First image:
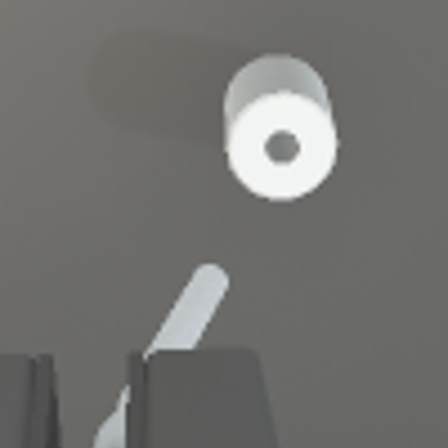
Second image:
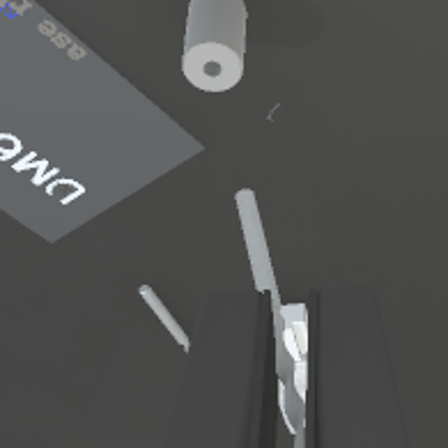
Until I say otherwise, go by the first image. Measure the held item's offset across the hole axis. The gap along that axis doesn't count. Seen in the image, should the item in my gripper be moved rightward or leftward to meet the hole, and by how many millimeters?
Rightward, 8.0 mm
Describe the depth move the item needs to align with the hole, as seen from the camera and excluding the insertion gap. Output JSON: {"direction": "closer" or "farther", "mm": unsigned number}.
{"direction": "closer", "mm": 1.5}
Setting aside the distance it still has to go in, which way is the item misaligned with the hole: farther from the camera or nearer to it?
Farther
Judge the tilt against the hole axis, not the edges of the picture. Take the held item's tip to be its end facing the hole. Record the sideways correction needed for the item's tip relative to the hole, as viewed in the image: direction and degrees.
Left, 12°
